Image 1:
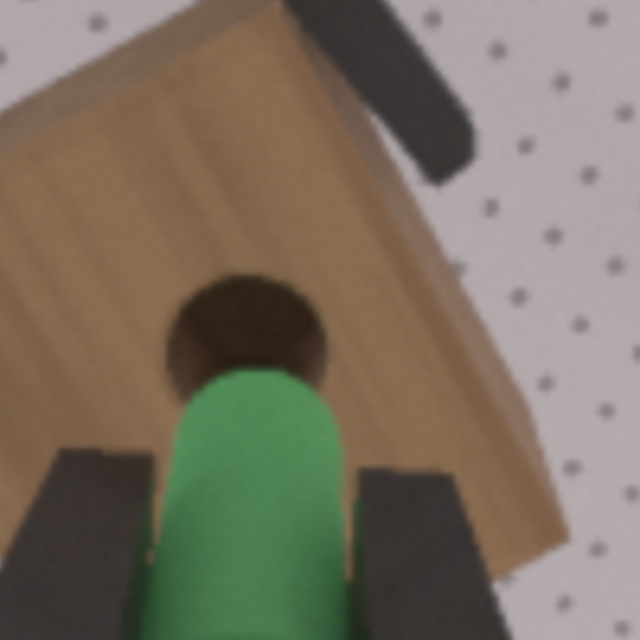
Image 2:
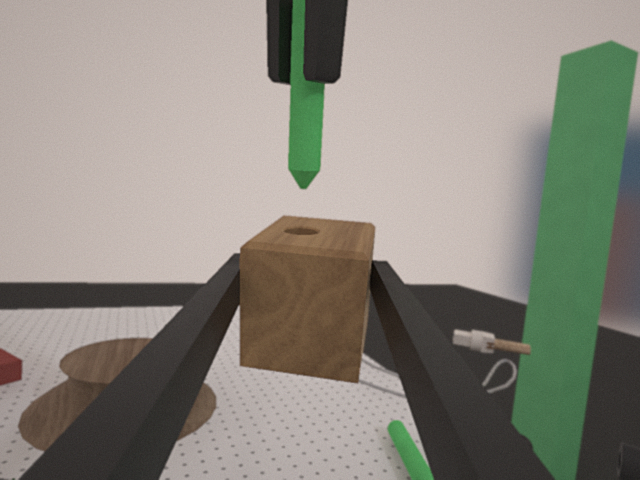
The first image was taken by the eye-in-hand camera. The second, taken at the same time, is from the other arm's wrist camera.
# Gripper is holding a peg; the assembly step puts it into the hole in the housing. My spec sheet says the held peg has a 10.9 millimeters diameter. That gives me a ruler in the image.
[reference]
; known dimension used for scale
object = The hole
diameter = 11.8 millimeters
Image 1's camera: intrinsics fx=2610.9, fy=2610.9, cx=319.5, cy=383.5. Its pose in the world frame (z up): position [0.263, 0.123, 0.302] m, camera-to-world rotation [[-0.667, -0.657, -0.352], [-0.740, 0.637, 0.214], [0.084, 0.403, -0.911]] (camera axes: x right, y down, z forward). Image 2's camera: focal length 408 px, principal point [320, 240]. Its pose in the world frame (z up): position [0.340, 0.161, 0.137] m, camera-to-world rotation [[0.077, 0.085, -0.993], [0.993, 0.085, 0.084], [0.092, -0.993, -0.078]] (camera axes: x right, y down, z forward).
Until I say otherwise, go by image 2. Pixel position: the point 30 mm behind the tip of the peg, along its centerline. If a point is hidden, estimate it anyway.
[307, 94]
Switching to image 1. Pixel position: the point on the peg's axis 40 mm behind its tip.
[245, 625]
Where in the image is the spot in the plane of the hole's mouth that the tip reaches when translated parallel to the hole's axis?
[262, 374]
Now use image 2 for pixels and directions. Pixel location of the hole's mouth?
[301, 230]
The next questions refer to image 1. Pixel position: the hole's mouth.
[247, 356]
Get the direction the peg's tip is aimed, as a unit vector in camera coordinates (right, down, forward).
[-0.01, -0.25, 0.97]
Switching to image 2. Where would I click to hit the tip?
[303, 188]
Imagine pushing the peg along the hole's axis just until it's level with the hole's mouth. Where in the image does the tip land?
[301, 229]
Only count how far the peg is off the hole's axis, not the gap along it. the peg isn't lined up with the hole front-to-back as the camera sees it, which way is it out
back, away from the camera
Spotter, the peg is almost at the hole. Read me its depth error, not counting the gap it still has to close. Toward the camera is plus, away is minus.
-2 mm
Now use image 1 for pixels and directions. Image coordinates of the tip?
[259, 424]
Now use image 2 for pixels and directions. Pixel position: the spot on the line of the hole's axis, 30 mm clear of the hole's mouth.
[305, 139]
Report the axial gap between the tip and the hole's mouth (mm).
14 mm
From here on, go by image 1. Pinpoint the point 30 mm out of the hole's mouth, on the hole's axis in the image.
[236, 472]
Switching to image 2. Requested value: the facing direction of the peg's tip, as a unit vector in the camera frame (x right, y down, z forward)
[-0.05, 0.97, 0.25]
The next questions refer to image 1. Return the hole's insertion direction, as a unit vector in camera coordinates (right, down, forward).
[-0.01, -0.25, 0.97]
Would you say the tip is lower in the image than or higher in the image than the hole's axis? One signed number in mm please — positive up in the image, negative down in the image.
-1
